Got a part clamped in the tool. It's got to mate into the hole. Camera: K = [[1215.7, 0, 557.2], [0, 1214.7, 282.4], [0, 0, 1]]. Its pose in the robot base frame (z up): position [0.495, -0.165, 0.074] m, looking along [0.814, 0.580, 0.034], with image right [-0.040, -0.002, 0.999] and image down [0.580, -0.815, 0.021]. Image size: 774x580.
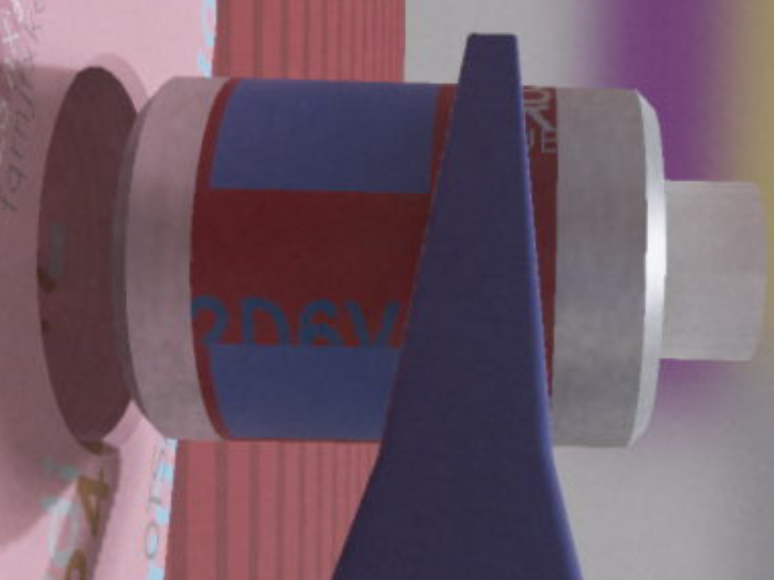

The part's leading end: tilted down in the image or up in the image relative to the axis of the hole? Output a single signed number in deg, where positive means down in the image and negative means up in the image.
0
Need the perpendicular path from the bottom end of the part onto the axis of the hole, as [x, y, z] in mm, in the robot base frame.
[-0.2, 0.1, 0.0]
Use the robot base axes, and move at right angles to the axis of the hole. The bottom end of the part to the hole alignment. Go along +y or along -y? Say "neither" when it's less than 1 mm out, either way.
neither
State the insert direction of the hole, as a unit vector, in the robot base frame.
[0.00, 0.00, -1.00]
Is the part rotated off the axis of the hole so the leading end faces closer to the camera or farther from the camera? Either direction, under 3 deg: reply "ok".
ok
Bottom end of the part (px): (164, 257)
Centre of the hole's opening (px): (115, 255)
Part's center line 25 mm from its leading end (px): (387, 263)
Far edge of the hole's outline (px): (168, 256)
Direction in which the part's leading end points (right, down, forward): [-1.00, -0.02, -0.04]
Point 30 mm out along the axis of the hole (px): (383, 260)
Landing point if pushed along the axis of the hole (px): (115, 256)
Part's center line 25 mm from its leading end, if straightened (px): (387, 262)
